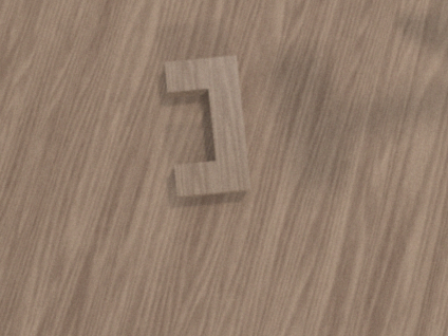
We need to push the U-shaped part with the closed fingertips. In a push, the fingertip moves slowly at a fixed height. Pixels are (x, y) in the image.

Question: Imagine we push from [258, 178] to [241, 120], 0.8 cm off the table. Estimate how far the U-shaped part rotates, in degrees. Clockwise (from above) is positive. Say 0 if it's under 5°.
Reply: 0
